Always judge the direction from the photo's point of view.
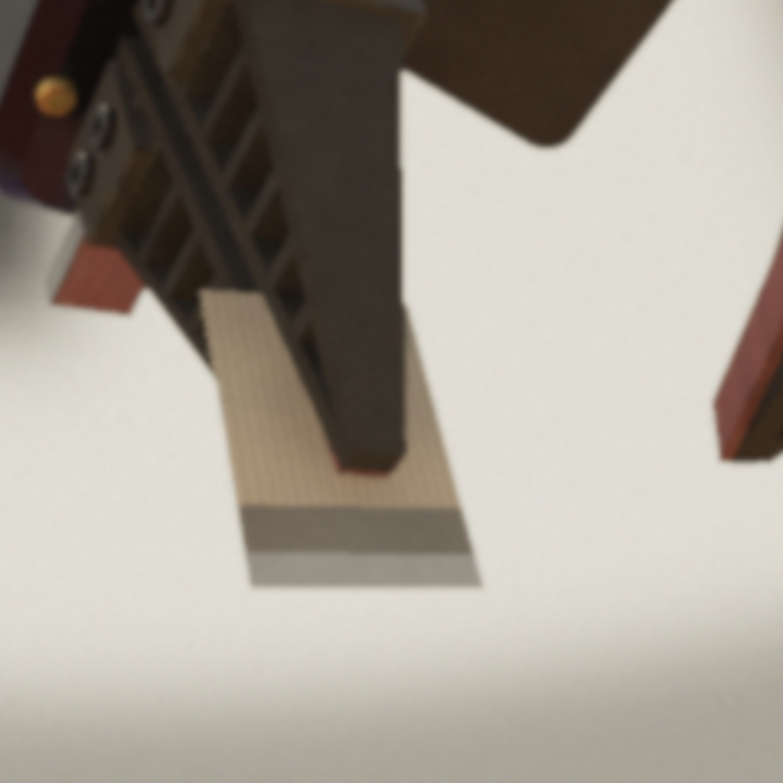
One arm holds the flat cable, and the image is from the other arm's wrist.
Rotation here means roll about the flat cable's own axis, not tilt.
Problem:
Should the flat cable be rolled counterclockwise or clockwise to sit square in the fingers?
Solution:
clockwise
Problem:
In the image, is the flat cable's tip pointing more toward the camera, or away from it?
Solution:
toward
